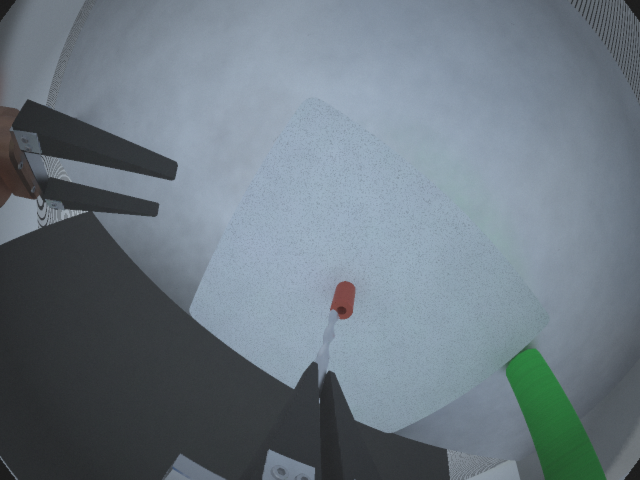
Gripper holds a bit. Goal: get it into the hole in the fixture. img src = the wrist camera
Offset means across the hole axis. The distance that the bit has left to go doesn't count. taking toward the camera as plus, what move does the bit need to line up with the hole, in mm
-7.9 mm
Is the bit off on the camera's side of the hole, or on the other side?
the camera's side
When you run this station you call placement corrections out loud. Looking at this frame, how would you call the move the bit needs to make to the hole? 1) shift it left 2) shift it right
2
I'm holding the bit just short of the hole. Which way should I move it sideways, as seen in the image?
Right.
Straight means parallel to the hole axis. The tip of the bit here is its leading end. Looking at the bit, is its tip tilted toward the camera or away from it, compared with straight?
toward
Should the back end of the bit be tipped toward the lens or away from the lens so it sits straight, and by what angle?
Toward the lens, 2°
